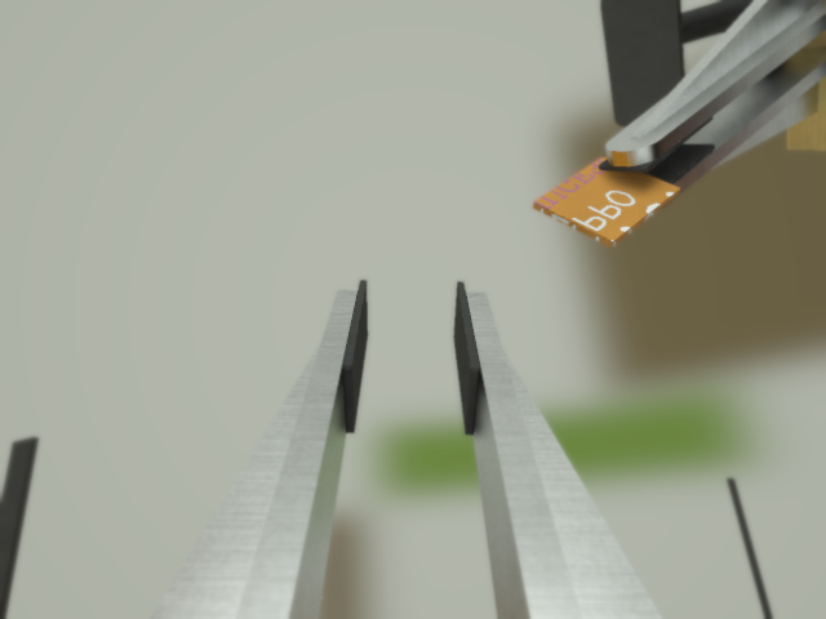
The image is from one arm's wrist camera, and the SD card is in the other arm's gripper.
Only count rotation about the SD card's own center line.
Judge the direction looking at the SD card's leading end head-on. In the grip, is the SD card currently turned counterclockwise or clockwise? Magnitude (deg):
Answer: clockwise, 20.7°

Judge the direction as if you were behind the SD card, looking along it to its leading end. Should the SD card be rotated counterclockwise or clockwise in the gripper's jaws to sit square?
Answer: clockwise

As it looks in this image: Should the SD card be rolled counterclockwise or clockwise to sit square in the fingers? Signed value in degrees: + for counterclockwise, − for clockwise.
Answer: +20.7

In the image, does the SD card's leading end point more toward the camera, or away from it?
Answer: toward
